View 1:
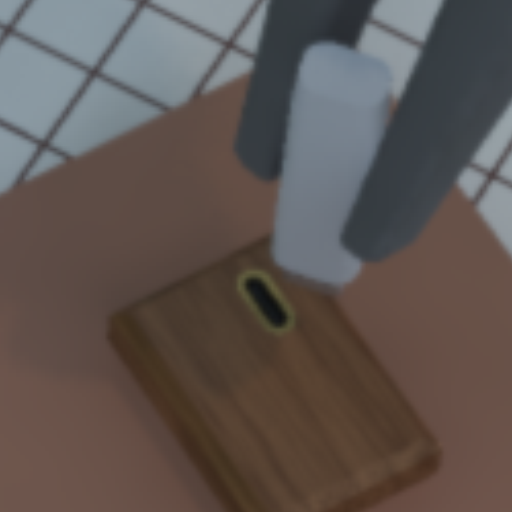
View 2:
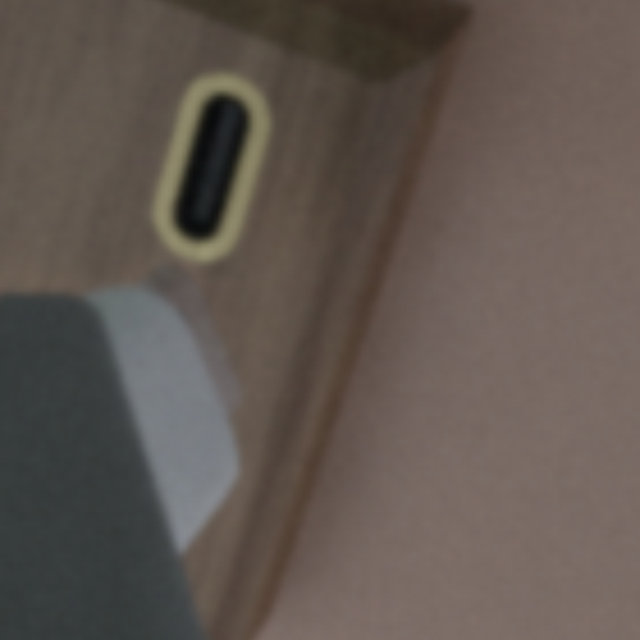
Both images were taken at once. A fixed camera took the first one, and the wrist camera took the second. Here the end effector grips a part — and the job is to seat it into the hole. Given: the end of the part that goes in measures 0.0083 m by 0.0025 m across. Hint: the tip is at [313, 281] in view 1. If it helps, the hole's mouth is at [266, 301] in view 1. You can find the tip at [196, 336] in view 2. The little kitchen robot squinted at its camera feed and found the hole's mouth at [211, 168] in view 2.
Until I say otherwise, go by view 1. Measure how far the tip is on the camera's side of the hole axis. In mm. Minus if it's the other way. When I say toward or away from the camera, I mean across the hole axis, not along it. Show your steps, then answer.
View 1: tip at [313, 281], hole at [266, 301]
View 2: tip at [196, 336], hole at [211, 168]
Let g be the gap along the axis, d the offset away from view 1's camera, and s the offset to the right in view 1
s ≈ 5.6 mm
In view 1 it looks 3.4 mm out along the axis: 0.52 g + 0.86 d - 0.01 s = 3.4
In view 2 it looks 6.4 mm out along the axis: 0.49 g - 0.84 d + 0.24 s = 6.4
Solving: g = 8.4 mm, d = -1.1 mm
So: +1.1
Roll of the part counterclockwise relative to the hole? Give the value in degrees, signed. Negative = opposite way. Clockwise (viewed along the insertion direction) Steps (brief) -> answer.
Across its tip, its midline runs from [283, 272] to [342, 291]
Matched to the hole, that would run from [296, 258] to [329, 305]
So it's rolled about 39° counterclockwise
So: +39
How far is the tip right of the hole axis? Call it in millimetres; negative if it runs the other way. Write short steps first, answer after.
Tip at [313, 281], hole at [266, 301]
Gap along the axis ≈ 8.5 mm
Pushed straight in, it lands at [307, 315]
Its miss has a component of 42.8 px right
Scale that way ≈ 7.62 px/mm
Offset = 42.8 / 7.62 = 5.6 mm
So: +5.6
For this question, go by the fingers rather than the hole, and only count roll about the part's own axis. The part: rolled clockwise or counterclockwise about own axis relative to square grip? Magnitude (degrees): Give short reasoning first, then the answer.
Across its tip, its midline runs from [283, 272] to [342, 291]
Square in the fingers, that would run from [289, 262] to [336, 301]
So it's rolled about 24° counterclockwise
So: 24° counterclockwise
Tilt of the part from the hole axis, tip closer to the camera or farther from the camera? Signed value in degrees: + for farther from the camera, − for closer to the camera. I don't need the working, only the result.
+1
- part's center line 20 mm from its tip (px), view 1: [325, 201]
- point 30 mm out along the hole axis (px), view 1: [284, 179]
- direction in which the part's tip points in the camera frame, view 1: [0.00, 0.43, 0.90]
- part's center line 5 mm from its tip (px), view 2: [159, 379]
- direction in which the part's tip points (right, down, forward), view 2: [0.41, -0.47, 0.78]
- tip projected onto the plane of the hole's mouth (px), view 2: [253, 269]
